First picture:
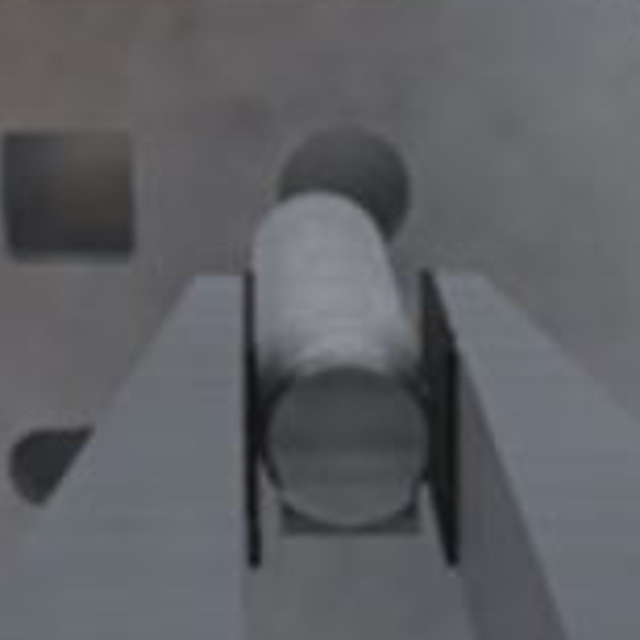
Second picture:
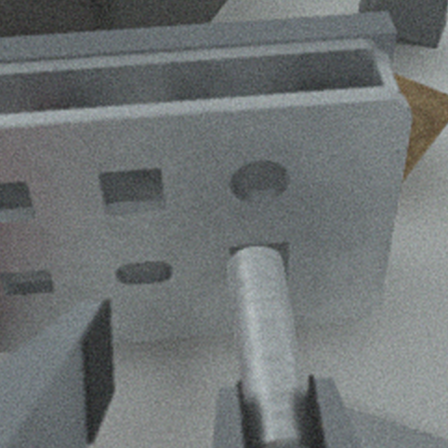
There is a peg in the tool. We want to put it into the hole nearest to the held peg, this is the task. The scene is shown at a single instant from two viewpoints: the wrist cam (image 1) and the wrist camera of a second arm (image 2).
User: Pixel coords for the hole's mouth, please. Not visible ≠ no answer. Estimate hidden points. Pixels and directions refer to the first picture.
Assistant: x=345, y=193
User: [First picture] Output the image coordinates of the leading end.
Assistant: x=318, y=255
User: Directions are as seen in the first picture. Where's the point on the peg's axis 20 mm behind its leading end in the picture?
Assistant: x=329, y=323
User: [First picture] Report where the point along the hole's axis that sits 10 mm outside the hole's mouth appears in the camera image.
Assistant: x=350, y=216
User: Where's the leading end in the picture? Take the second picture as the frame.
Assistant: x=254, y=262
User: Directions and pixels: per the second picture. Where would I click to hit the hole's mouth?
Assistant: x=259, y=182
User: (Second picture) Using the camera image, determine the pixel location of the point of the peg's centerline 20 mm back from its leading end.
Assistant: x=265, y=340
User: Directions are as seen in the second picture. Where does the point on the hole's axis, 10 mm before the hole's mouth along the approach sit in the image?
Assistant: x=264, y=212
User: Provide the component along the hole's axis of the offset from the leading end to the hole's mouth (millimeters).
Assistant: 24.5
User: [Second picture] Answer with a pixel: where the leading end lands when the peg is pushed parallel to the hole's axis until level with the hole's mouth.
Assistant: x=243, y=183
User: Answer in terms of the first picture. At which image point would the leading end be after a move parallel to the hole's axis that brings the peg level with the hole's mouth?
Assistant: x=308, y=192
